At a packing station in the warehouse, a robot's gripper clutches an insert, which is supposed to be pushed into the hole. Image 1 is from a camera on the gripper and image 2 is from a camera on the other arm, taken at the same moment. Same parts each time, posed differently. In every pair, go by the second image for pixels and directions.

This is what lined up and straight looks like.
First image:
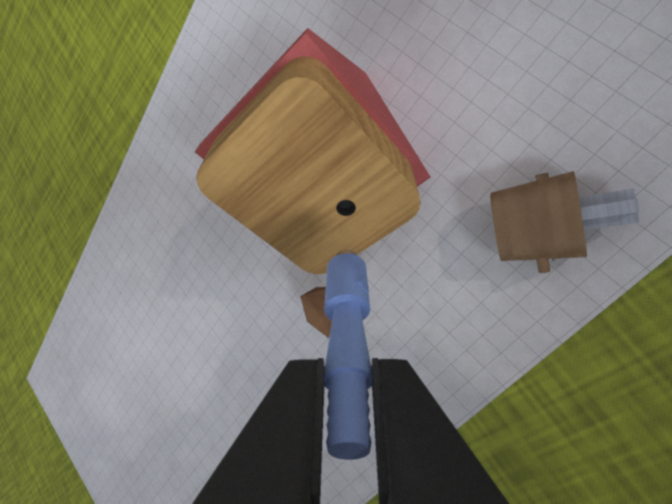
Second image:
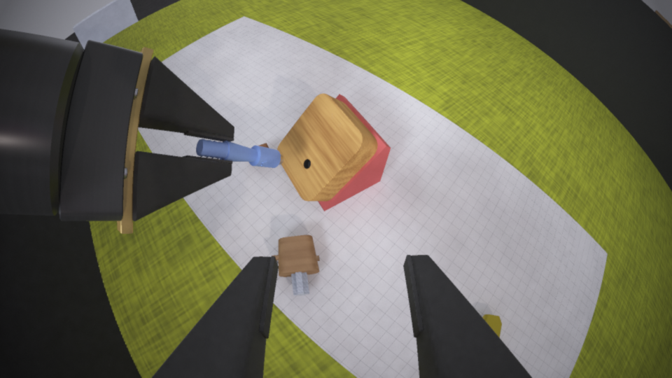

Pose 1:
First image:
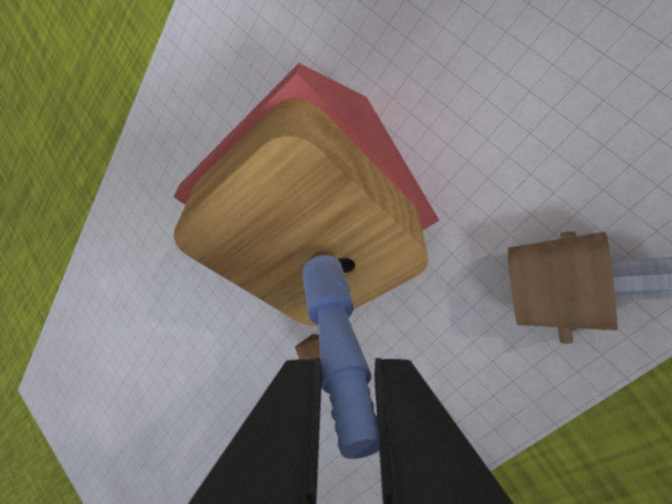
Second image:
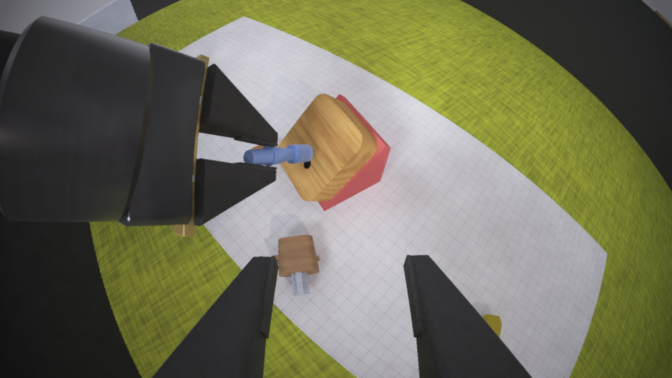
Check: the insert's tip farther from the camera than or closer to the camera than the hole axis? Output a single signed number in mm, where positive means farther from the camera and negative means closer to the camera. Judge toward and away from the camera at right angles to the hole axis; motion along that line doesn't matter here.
-3

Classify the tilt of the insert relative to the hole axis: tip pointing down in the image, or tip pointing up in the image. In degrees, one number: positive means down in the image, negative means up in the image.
-9.8
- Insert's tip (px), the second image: (310, 152)
